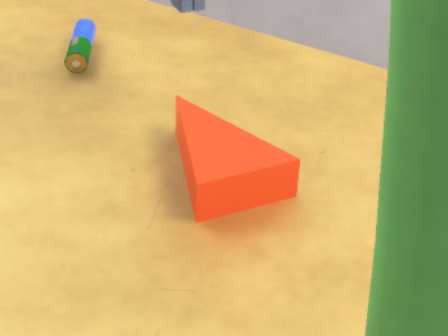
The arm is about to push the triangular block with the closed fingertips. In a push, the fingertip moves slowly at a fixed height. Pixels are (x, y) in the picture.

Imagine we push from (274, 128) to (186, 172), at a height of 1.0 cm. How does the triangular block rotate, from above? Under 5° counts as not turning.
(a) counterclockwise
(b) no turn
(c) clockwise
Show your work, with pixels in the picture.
In the picture, it goes mostly left.
The center of mass is at (222, 162). Projected to the push's height, it's at (221, 167).
The push's line passes above the center of mass.
Pushing left, above the center of mass, turns it counterclockwise.
Answer: a
